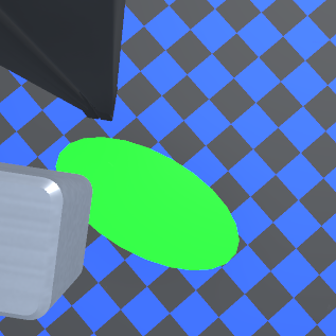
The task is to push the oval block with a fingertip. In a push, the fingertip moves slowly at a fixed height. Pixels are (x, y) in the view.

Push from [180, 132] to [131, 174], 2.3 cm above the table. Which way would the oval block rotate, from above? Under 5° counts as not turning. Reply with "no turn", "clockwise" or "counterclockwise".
counterclockwise
